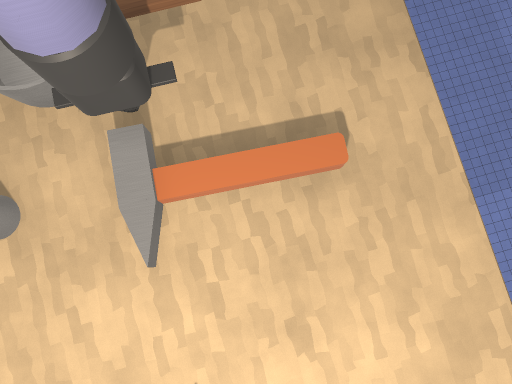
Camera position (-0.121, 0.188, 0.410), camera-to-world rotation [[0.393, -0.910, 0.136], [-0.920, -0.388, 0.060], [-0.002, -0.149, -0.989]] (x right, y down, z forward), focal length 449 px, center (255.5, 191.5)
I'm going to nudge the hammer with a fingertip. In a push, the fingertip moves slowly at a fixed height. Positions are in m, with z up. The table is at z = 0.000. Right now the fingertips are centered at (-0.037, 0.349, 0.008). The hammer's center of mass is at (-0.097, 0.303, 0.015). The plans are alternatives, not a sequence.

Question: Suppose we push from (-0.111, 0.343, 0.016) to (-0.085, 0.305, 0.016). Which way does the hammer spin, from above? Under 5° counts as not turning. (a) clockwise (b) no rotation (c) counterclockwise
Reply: a

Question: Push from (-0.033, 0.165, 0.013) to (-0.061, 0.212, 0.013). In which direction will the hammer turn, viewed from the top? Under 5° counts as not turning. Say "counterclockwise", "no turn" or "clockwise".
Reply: no turn

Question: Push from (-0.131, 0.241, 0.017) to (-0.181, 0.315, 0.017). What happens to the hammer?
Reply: It slides, and turns clockwise by about 35° (seen from above).

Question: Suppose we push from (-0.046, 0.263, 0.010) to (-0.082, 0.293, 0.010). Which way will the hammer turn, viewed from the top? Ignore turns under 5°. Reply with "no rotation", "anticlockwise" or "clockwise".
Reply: clockwise

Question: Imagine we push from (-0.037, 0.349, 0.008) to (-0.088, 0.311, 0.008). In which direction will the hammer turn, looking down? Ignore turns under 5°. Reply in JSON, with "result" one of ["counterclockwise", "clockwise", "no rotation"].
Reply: {"result": "no rotation"}

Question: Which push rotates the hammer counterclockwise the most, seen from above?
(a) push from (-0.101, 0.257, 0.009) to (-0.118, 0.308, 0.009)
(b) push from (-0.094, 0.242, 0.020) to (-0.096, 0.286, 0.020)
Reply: (b)

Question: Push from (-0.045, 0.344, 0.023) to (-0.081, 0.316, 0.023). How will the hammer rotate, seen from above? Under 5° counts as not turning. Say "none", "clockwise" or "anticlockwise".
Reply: none

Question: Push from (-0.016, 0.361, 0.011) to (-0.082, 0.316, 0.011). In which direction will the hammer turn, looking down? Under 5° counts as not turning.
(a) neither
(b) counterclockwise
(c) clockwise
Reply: a
